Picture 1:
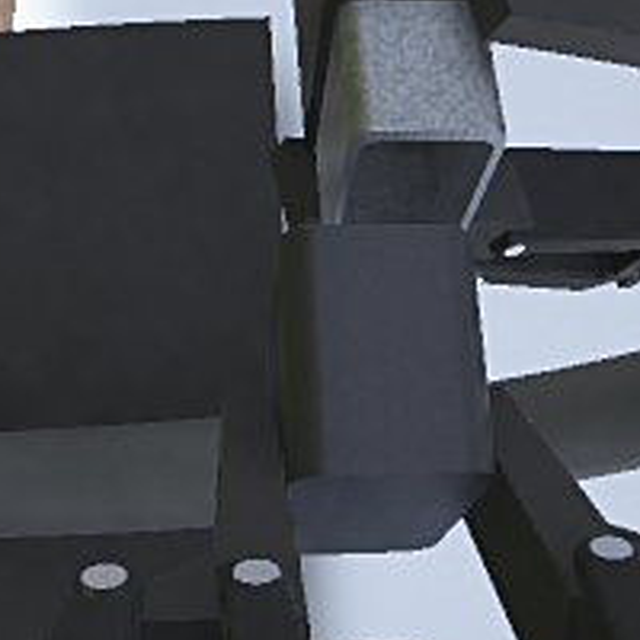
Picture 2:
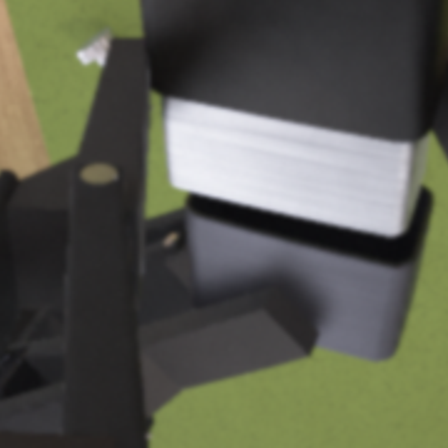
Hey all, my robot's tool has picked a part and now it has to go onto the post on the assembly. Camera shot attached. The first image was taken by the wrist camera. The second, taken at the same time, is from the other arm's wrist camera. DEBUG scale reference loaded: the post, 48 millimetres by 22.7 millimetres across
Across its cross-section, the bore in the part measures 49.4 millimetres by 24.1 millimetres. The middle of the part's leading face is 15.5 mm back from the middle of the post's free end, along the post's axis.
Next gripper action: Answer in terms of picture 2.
Move the part 2.9 mm left and 8.7 mm towards the camera. Then guide it straight on.
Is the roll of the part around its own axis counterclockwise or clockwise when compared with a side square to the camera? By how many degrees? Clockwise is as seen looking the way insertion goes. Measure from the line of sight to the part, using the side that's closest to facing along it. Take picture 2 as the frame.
15 degrees counterclockwise
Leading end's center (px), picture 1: (357, 301)
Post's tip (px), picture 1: (407, 207)
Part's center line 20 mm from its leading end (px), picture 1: (366, 428)
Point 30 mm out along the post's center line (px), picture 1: (426, 390)
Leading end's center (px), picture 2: (310, 200)
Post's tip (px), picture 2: (297, 173)
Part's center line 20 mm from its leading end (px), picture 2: (306, 260)
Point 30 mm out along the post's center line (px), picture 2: (295, 274)
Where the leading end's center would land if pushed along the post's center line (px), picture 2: (312, 145)
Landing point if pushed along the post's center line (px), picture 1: (349, 209)
